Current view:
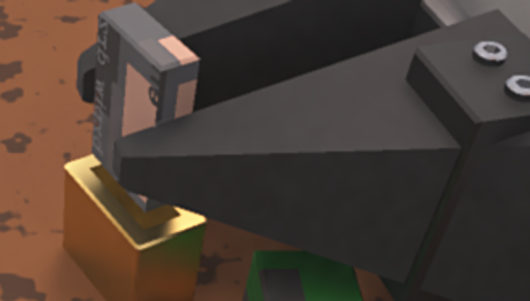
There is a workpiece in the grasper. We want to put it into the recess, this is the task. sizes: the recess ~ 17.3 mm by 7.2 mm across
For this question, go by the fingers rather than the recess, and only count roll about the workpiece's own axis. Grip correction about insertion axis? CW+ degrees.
+15°
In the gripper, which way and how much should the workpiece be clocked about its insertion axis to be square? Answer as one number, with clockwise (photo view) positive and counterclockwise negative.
15°
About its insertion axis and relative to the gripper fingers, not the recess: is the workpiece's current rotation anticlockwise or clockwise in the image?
anticlockwise
